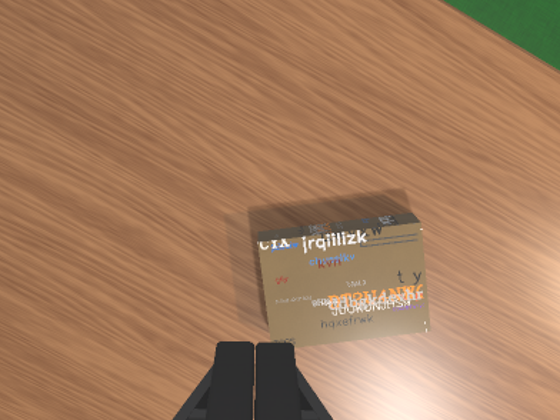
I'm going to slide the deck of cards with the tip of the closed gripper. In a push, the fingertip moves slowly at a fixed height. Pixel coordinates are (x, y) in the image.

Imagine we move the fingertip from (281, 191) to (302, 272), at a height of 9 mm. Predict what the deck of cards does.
It slides, and turns counterclockwise by about 20° (seen from above).
